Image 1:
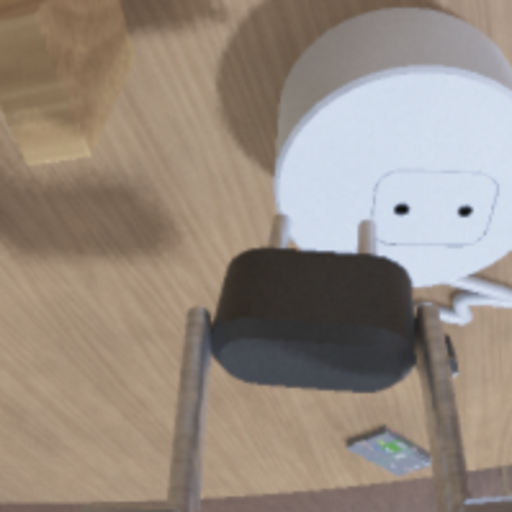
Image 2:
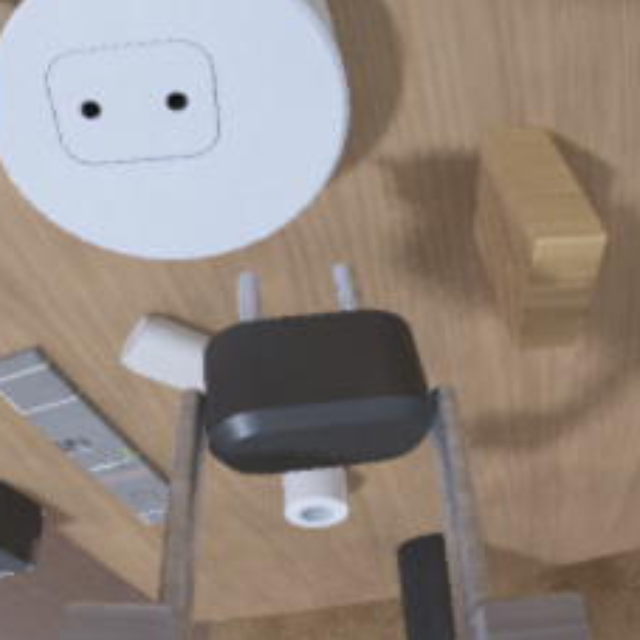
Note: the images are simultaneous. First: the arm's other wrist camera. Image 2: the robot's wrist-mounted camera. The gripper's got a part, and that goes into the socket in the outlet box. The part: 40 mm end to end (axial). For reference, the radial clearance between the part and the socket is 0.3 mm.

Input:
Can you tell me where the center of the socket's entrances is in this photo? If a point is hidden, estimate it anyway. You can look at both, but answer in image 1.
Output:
(433, 210)

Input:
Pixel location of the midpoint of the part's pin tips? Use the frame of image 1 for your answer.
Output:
(325, 222)

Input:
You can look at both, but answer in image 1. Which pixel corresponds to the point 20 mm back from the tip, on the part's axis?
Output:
(318, 287)

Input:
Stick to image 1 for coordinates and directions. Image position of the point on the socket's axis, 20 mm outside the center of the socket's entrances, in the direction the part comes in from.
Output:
(444, 260)

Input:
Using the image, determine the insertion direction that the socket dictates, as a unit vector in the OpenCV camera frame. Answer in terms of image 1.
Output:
[0.03, -0.76, 0.64]

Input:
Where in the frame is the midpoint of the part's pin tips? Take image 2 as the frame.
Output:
(295, 273)

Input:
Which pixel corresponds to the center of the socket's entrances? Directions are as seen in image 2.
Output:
(133, 105)

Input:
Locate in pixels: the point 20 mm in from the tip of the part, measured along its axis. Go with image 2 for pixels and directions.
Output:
(309, 352)

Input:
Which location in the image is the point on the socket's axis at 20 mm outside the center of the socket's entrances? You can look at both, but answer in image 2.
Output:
(117, 154)

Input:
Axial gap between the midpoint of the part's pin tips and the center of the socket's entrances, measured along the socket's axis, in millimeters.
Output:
31 mm

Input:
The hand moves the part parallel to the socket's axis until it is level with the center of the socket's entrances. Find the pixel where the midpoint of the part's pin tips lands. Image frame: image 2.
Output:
(289, 183)

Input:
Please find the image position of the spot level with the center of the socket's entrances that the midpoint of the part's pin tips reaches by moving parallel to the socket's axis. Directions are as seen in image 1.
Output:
(322, 141)

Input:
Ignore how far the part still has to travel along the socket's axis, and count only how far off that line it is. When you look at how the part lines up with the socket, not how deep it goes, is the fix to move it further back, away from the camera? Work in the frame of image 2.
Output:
No

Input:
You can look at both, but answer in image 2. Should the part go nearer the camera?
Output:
Yes

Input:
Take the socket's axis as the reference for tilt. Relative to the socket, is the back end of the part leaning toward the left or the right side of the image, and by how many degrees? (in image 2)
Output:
Toward the right side, 5 degrees

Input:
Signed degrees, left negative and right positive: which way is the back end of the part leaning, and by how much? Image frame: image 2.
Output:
+5°

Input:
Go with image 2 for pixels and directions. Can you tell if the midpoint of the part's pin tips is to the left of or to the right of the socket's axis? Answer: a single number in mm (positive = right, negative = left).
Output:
36

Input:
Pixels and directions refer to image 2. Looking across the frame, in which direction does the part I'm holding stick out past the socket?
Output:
To the right.

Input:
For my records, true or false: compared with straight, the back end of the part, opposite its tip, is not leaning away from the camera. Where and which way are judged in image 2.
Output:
False

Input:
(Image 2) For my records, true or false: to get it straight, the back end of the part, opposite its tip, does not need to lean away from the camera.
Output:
True
